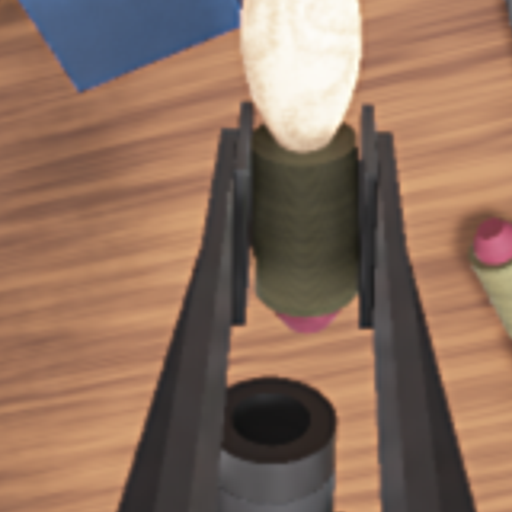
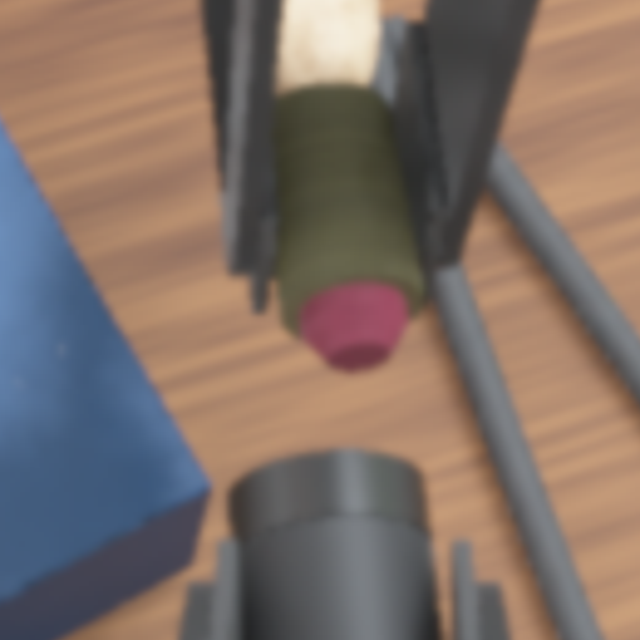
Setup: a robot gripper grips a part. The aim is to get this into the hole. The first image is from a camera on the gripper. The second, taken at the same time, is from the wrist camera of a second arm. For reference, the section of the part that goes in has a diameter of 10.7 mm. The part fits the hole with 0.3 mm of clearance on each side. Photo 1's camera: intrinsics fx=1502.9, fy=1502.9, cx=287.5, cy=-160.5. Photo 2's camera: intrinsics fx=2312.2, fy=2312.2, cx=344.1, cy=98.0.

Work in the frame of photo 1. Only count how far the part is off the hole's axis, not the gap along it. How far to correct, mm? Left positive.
4.9 mm
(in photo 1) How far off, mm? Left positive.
-4.9 mm
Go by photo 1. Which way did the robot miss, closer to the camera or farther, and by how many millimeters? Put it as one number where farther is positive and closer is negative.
+2.1 mm
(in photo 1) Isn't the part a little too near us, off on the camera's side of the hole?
No
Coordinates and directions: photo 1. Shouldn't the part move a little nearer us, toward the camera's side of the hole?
Yes
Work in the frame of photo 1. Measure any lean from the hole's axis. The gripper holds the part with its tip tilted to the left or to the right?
The tip is tilted to the right.
